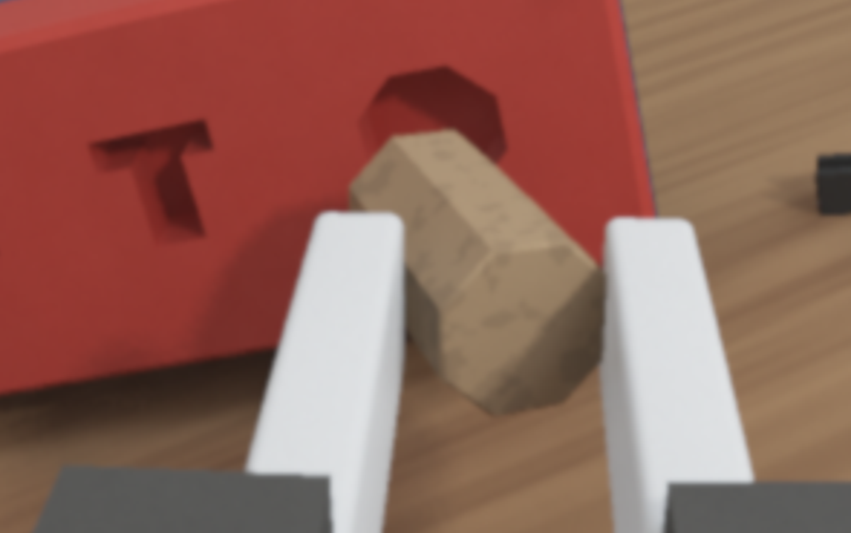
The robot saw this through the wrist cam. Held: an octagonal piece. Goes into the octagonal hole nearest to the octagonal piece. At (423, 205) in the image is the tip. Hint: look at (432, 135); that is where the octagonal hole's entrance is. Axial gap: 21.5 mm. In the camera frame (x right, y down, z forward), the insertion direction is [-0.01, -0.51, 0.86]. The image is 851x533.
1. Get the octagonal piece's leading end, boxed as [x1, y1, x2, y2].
[348, 130, 496, 278]
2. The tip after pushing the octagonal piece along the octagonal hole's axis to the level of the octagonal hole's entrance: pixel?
(432, 134)
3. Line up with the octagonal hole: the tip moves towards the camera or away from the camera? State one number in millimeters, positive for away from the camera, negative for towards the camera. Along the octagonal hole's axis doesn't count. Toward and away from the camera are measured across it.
0
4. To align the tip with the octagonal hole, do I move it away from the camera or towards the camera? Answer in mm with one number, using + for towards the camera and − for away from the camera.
0
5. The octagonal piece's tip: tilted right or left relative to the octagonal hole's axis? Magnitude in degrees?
20 degrees left
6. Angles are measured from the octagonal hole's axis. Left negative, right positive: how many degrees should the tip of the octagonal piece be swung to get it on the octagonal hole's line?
20°
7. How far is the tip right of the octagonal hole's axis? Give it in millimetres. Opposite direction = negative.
0
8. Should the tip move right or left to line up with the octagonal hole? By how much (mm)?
0 mm
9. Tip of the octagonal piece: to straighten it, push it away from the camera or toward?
Toward
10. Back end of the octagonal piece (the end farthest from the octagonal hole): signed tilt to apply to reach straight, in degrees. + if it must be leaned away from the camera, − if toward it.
7°
